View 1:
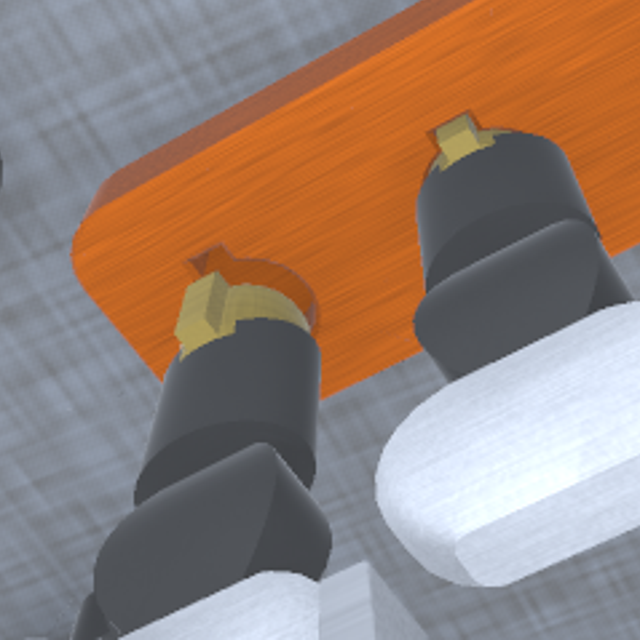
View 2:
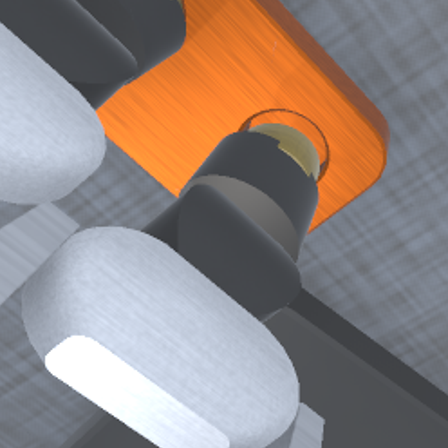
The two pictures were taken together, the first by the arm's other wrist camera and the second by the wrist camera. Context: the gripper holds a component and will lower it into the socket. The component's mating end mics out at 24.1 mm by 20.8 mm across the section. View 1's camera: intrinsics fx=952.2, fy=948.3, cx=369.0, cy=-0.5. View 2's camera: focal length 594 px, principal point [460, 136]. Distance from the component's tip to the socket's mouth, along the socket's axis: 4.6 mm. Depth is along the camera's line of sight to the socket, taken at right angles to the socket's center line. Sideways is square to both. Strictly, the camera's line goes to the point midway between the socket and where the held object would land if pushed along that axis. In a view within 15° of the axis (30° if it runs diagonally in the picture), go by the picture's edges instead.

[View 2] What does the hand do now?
It's lined up and straight, so push it straight in.

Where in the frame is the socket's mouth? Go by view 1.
[251, 317]

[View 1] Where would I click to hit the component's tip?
[248, 334]

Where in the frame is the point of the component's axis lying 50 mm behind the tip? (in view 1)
[203, 615]

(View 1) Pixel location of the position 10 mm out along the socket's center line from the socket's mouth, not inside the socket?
[245, 356]

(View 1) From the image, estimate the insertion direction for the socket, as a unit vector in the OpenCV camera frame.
[-0.01, -0.32, 0.95]

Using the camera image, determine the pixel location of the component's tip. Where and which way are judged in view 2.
[277, 160]

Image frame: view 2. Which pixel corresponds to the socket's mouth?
[282, 152]

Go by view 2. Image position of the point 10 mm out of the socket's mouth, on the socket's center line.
[272, 170]

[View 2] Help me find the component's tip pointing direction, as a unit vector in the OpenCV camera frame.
[-0.04, -0.40, 0.92]

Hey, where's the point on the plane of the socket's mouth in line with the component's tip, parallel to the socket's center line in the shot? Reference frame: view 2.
[282, 152]

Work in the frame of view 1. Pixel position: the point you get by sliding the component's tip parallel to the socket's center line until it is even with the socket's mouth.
[251, 317]
